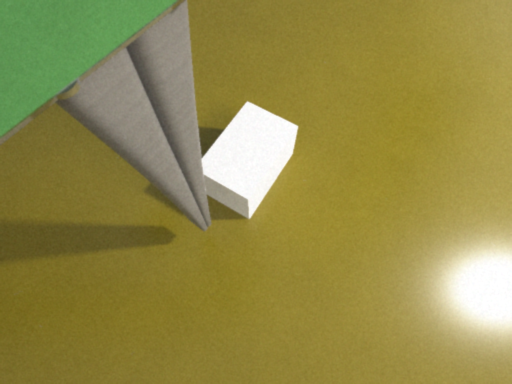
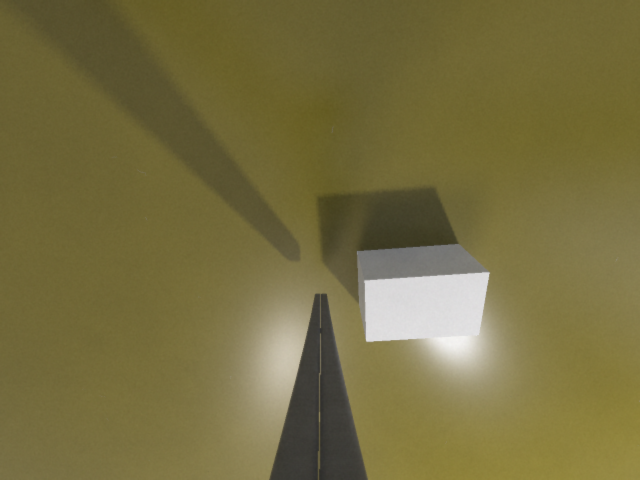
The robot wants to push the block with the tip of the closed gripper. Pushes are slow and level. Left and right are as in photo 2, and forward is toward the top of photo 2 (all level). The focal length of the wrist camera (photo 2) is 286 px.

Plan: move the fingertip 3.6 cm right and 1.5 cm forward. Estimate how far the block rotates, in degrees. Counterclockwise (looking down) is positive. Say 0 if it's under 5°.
-17

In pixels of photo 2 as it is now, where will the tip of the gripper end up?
(393, 275)

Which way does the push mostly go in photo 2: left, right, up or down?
right

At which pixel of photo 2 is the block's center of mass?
(414, 290)

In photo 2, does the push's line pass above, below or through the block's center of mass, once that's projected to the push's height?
Above it

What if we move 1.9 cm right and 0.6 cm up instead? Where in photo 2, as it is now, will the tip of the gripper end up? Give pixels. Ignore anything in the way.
(360, 307)

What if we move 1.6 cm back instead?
(320, 325)

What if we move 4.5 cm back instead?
(320, 366)
